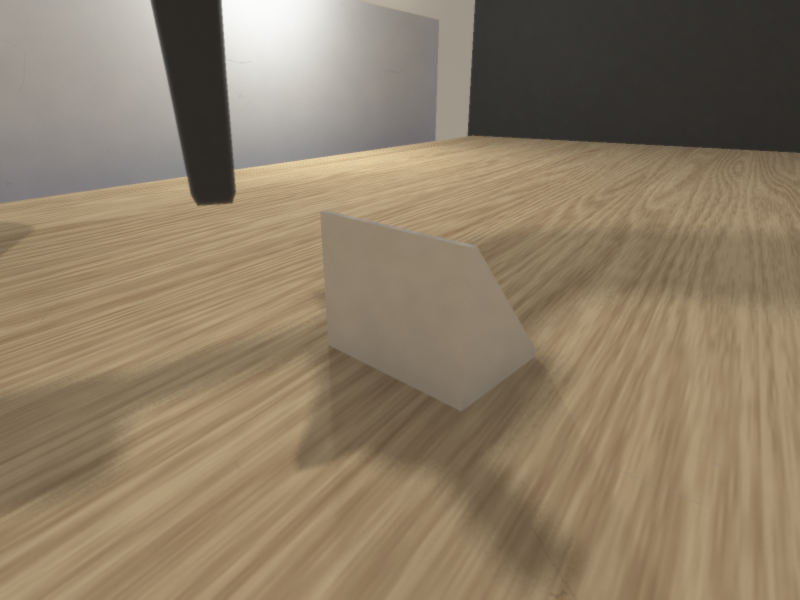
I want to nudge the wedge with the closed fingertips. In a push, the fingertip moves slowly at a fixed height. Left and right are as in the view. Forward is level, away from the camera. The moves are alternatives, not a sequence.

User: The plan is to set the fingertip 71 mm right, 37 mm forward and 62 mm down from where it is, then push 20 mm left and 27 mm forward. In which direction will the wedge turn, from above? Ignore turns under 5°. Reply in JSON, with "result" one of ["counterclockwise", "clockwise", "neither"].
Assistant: {"result": "counterclockwise"}

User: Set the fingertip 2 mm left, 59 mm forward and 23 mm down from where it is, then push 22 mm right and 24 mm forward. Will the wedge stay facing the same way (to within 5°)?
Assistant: No.

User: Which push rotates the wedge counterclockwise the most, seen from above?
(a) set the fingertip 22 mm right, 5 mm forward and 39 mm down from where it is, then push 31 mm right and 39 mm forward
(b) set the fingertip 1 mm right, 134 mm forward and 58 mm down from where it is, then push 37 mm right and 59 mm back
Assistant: (a)

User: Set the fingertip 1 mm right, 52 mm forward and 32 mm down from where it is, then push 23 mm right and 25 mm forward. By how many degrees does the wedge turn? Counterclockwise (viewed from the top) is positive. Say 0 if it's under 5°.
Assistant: -27

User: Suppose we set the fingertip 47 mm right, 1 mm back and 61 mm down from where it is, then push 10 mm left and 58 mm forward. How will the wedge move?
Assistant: It slides, and turns counterclockwise by about 20° (seen from above).

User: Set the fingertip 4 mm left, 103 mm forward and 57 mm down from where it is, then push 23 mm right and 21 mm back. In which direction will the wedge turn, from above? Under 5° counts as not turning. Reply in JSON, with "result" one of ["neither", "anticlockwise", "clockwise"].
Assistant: {"result": "neither"}

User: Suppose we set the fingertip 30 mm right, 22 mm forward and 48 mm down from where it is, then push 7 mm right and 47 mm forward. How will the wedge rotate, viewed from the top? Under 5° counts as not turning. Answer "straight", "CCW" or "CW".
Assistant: CCW

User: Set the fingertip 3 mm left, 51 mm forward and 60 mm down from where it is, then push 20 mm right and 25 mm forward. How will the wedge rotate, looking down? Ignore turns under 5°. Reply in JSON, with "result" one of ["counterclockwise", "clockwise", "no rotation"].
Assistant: {"result": "clockwise"}

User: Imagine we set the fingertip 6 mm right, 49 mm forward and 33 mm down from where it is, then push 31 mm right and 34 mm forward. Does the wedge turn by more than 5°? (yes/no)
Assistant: yes
